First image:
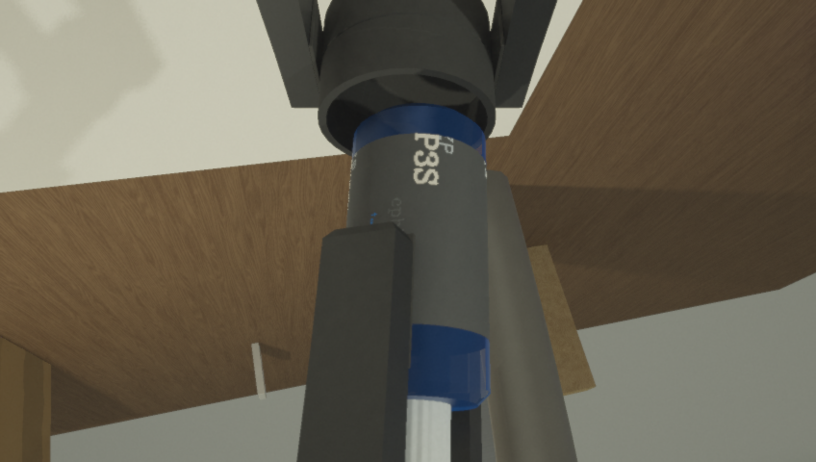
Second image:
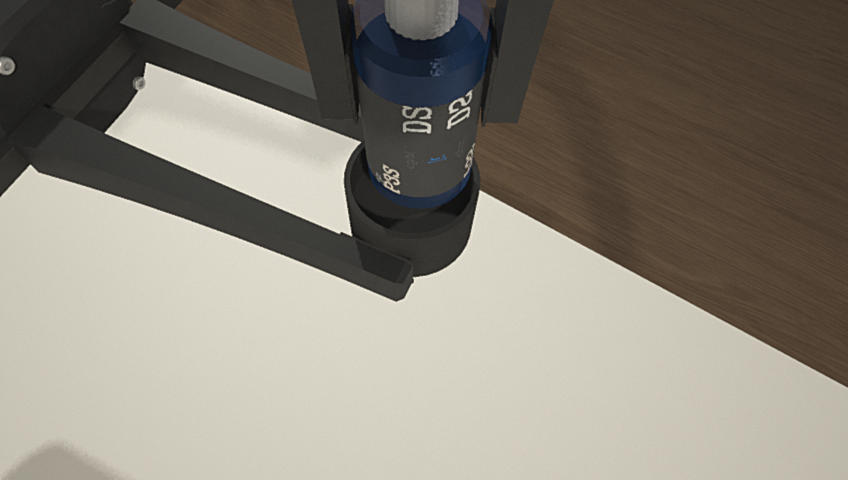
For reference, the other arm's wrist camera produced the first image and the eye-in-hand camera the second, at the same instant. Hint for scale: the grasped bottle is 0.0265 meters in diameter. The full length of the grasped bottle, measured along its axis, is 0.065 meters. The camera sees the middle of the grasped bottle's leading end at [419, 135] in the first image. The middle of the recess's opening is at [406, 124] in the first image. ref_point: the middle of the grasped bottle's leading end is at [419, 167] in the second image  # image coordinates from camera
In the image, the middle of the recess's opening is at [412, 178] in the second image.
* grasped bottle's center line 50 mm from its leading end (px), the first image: [411, 388]
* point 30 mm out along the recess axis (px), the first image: [406, 264]
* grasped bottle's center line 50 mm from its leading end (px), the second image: [421, 23]
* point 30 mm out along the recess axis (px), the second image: [414, 103]
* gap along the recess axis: 2.1 mm
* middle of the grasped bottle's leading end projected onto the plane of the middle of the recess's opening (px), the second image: [419, 172]
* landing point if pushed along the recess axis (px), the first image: [419, 126]
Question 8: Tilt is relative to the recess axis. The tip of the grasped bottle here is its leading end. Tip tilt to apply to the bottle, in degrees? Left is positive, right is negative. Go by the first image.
+2.0°
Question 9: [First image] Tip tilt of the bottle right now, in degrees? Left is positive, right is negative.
-2.0°
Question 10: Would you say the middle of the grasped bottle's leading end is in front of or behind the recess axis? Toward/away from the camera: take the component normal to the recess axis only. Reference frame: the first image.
behind
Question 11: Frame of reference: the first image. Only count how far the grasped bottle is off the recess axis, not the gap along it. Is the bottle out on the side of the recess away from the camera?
Yes
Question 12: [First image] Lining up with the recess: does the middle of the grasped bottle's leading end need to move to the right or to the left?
left
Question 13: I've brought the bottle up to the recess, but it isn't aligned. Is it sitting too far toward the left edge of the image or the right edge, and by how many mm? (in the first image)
The right edge, 2.6 mm
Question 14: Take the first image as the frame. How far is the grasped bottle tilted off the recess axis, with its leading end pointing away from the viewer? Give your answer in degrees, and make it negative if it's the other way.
0.4
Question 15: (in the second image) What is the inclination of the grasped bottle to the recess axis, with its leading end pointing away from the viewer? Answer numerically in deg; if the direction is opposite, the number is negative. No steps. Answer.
1.7
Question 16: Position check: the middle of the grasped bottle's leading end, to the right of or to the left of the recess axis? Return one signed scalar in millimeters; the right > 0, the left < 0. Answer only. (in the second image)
1.8
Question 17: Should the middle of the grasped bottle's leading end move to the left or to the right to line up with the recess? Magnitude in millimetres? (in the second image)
left, 1.8 mm
